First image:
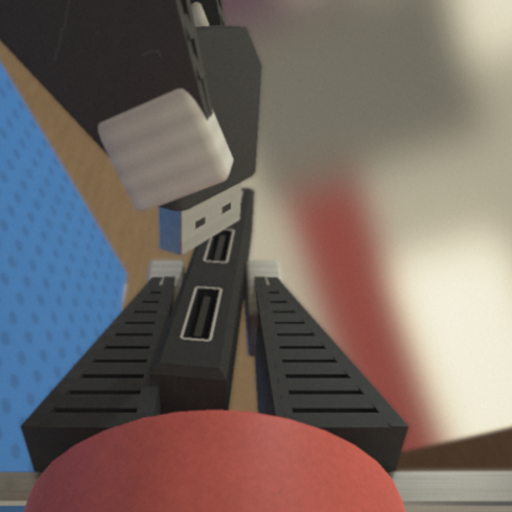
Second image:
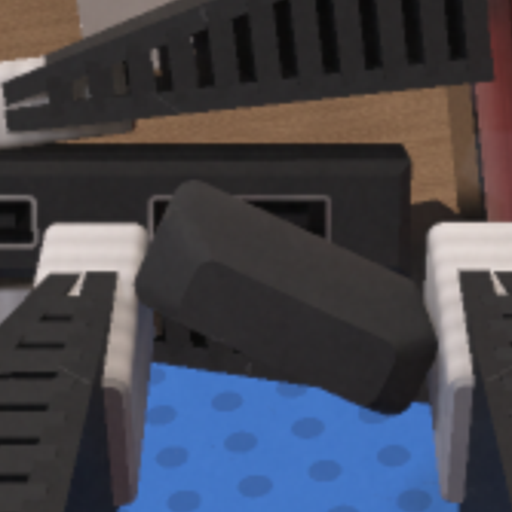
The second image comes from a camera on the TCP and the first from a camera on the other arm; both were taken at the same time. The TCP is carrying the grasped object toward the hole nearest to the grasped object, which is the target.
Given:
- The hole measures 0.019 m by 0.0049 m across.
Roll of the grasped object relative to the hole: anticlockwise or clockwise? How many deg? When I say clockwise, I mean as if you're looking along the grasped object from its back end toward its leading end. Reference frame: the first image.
26 degrees clockwise
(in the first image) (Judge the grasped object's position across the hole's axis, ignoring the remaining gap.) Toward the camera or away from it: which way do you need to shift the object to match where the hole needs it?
Away
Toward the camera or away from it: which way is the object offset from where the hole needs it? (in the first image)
Toward
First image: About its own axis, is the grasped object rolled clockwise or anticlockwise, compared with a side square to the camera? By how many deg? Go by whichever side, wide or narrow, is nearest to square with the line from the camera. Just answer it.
33 degrees clockwise
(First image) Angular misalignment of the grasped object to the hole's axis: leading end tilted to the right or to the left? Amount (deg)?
0 degrees
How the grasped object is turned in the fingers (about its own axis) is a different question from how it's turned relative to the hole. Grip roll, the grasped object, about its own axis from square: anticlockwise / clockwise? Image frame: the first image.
Clockwise
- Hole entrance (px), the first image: (202, 311)
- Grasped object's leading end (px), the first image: (202, 233)
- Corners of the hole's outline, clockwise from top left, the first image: (197, 287), (220, 289), (209, 339), (182, 337)
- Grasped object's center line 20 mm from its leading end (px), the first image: (203, 118)
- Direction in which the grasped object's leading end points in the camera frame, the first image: [-0.02, 0.90, 0.44]
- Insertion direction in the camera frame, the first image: [-0.02, 0.90, 0.44]
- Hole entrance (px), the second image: (240, 221)
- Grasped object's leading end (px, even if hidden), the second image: (287, 252)
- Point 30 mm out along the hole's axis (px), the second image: (231, 280)
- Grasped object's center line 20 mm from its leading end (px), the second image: (287, 296)
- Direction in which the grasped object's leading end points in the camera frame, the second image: [-0.03, -0.19, 0.98]
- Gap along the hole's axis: 19.2 mm
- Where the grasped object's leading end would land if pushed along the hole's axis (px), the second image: (287, 217)
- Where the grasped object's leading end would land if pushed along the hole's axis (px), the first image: (201, 326)
